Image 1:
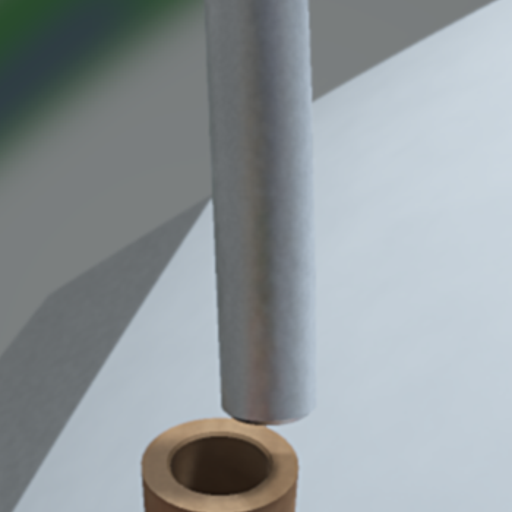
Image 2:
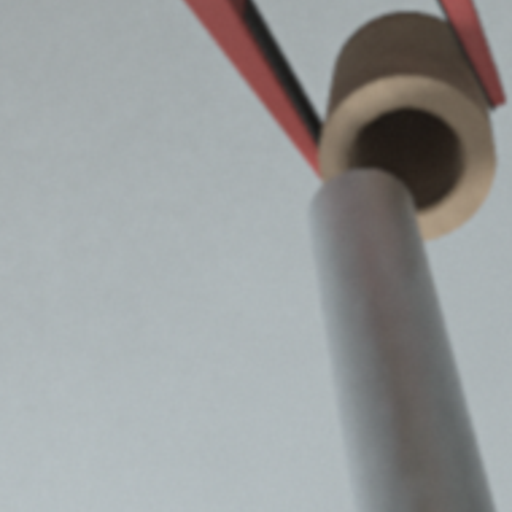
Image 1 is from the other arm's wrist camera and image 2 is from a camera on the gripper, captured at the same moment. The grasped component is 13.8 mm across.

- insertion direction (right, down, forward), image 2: [-0.03, -0.45, 0.89]
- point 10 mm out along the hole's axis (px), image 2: (407, 188)
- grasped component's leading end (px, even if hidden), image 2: (359, 210)
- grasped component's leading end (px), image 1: (269, 411)

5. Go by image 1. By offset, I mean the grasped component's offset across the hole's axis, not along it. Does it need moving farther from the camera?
No.
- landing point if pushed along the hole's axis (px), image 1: (266, 460)
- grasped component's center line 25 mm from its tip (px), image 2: (384, 328)
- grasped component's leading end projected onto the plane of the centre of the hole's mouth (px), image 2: (361, 185)
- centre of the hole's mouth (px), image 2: (407, 161)

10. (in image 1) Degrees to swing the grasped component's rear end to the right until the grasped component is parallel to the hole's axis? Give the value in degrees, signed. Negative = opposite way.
3

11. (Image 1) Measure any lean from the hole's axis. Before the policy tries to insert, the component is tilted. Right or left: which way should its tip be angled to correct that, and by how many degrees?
Left, 3 degrees
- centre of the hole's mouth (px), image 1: (219, 461)

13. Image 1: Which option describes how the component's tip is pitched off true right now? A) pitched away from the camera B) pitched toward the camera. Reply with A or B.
B

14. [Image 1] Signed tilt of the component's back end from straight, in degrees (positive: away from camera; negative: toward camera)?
+14°
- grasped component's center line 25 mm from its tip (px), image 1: (264, 239)
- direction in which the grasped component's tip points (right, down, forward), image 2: [-0.17, -0.61, 0.78]
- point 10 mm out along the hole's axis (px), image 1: (220, 406)

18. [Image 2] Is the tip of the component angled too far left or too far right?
Too far left

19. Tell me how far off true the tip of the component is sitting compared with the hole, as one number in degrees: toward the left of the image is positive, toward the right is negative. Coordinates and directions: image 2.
9°
